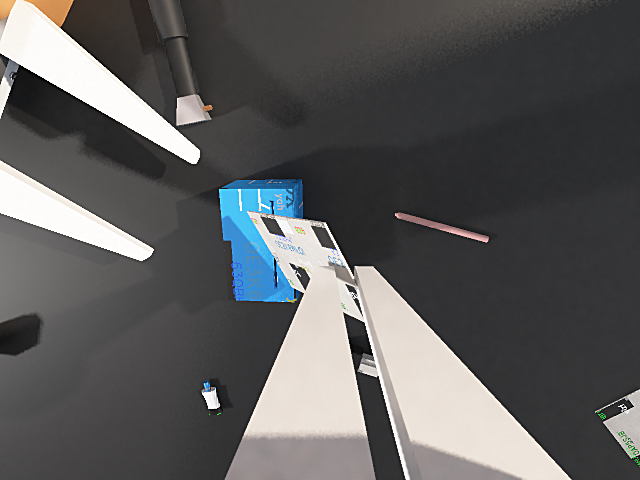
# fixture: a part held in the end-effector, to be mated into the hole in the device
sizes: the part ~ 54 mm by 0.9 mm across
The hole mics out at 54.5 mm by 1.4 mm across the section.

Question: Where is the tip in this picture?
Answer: (270, 250)
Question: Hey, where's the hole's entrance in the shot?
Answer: (274, 245)
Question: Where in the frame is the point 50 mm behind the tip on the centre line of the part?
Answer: (311, 264)
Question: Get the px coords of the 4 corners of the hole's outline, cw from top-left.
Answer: (270, 202), (273, 202), (277, 286), (275, 286)
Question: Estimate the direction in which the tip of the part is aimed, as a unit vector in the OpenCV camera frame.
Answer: [-0.48, -0.12, 0.87]
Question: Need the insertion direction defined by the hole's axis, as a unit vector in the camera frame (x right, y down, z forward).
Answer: [0.13, -0.29, 0.95]
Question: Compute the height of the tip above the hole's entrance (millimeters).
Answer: 8.8 mm
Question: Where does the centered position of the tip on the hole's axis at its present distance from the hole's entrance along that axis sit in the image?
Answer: (270, 250)
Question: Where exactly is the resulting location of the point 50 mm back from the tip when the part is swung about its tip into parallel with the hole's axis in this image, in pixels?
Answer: (246, 282)
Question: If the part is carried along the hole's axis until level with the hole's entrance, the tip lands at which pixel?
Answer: (273, 245)
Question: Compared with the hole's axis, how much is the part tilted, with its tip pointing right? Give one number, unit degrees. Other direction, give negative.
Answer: -36
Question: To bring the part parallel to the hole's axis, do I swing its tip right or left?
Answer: right
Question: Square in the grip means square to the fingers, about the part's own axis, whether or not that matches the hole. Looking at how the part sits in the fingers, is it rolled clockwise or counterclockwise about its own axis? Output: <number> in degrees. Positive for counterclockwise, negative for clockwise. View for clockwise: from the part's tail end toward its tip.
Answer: 32
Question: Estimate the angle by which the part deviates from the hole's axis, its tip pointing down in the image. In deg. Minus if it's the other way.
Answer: 8
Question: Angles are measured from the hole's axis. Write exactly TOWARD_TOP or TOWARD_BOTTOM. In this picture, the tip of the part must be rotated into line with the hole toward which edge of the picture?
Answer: TOWARD_TOP
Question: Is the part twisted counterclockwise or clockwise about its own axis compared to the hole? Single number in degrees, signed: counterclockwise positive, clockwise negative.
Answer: 28
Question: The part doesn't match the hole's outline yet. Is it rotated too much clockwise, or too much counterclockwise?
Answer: It's rotated too much counterclockwise.
